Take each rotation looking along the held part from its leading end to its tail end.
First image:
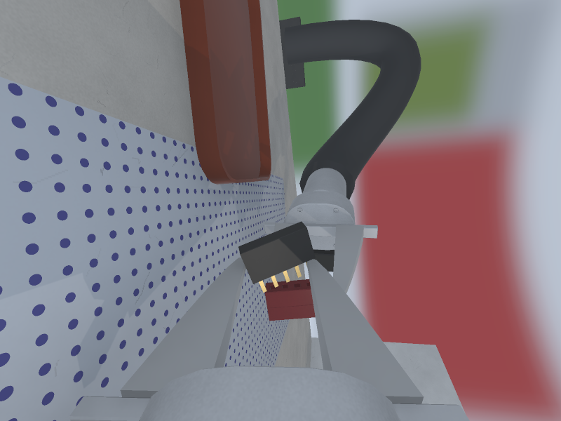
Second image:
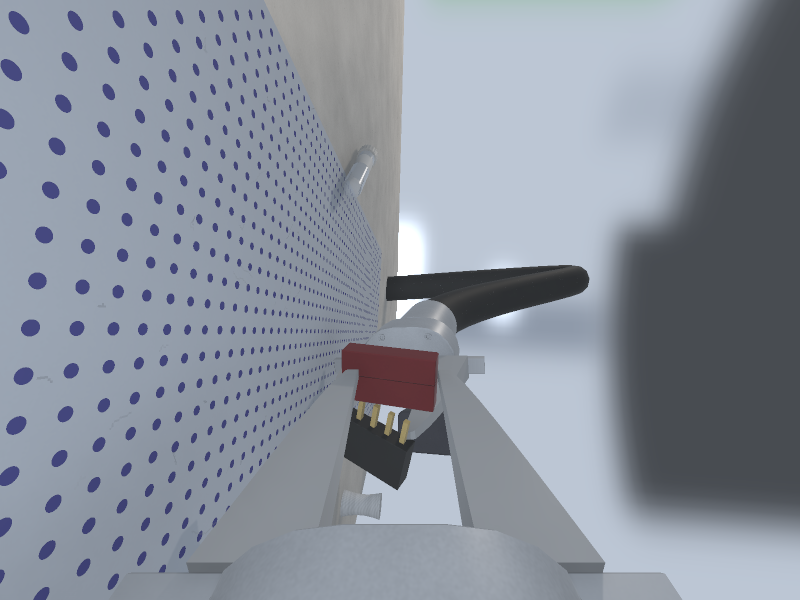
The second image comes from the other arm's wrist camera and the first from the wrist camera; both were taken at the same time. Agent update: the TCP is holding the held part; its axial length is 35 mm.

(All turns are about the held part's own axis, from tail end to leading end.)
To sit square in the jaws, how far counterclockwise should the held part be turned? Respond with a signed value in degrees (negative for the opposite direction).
16.1
